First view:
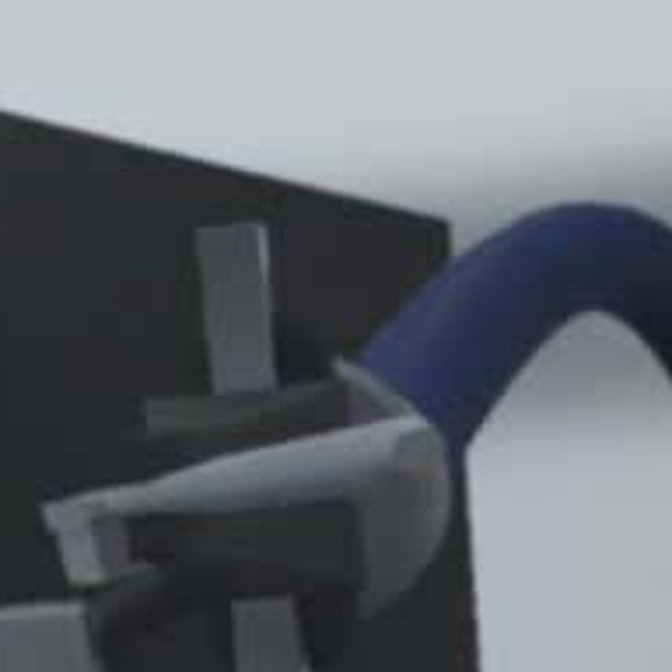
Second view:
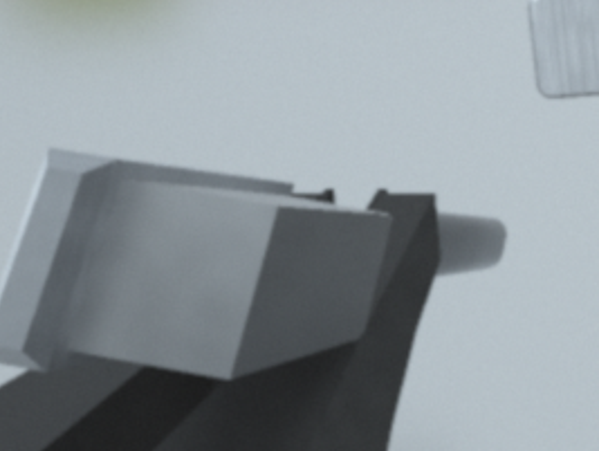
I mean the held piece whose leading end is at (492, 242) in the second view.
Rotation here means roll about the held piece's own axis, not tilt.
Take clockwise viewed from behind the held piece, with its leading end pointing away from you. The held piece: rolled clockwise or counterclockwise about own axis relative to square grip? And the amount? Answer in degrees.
Clockwise, 9°
